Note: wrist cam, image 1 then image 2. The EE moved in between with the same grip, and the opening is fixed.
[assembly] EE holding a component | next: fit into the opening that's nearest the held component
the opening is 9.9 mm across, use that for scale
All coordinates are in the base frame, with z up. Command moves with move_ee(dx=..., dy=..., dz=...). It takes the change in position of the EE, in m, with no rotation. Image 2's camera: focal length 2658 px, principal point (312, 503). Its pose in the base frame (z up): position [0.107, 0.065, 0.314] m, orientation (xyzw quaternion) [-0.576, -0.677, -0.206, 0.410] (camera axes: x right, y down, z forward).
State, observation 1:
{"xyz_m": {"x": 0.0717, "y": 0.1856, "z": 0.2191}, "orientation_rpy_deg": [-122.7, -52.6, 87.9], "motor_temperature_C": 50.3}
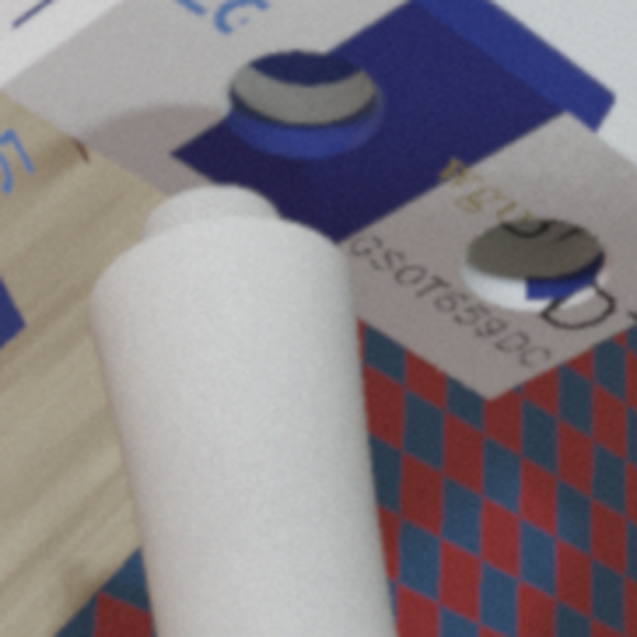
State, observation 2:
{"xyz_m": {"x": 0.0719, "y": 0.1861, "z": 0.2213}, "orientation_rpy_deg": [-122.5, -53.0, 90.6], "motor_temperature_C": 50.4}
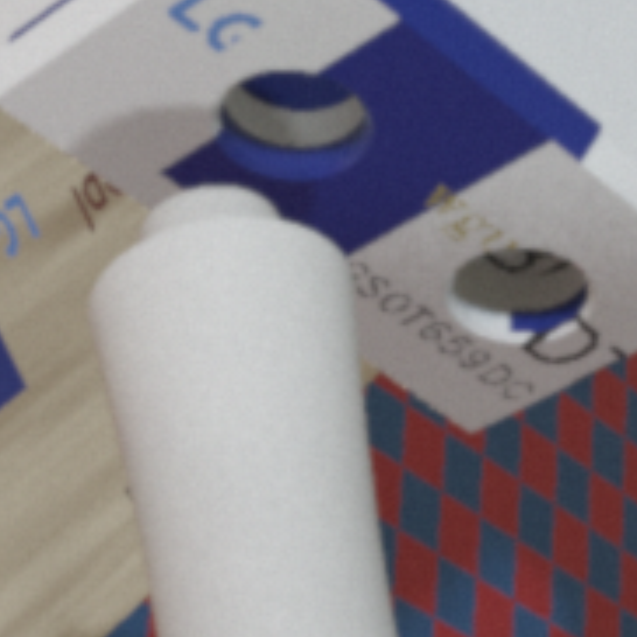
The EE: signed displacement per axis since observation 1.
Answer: {"x": 0.0002, "y": 0.0005, "z": 0.0022}
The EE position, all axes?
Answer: {"x": 0.0719, "y": 0.1861, "z": 0.2213}
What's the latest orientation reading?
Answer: [-122.5, -53.0, 90.6]
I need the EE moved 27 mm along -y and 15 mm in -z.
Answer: move_ee(dx=0.0000, dy=-0.0270, dz=-0.0150)
